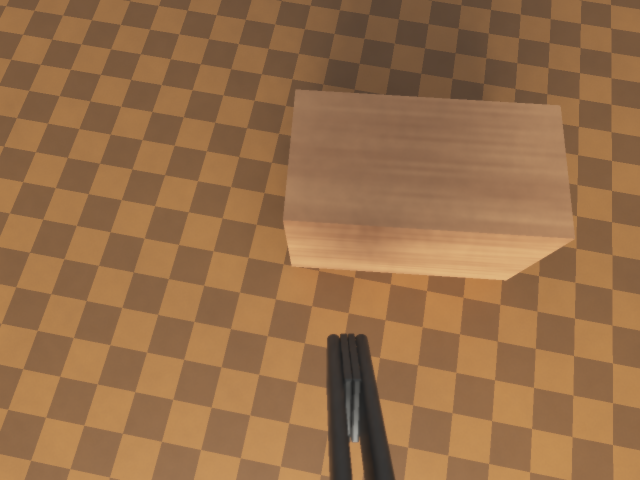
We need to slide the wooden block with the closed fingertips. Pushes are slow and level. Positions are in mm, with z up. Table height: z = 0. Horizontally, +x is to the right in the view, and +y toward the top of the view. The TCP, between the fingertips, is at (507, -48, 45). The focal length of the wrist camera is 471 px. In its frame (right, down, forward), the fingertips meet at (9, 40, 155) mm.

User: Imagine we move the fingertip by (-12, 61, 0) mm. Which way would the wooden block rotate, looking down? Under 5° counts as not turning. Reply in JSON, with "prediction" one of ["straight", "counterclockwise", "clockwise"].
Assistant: {"prediction": "clockwise"}

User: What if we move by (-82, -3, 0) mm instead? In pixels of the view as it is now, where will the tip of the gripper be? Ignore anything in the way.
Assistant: (95, 369)

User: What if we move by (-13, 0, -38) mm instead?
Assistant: (309, 367)

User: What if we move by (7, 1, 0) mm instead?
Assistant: (367, 359)

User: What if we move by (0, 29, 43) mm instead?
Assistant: (354, 237)

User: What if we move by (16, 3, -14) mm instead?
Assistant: (387, 356)
